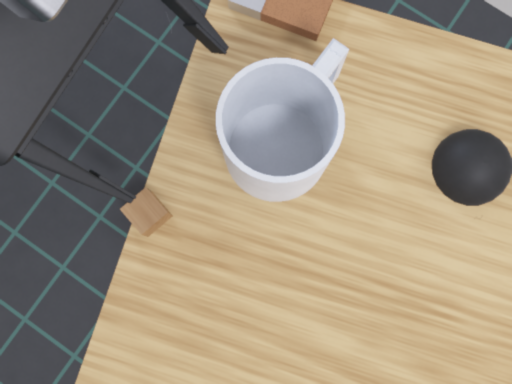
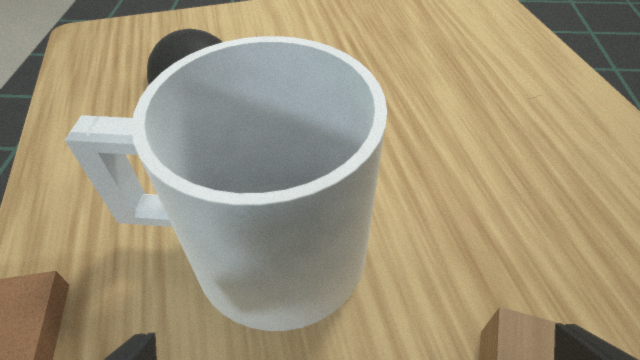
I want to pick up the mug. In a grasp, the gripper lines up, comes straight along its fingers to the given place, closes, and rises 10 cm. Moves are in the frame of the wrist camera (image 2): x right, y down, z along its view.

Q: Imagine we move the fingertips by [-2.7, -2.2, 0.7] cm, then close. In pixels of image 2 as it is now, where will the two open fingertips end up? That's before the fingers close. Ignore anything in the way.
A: [73, 275] and [448, 267]

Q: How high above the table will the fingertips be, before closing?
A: 5.3 cm

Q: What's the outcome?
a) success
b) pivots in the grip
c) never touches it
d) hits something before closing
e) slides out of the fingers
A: e
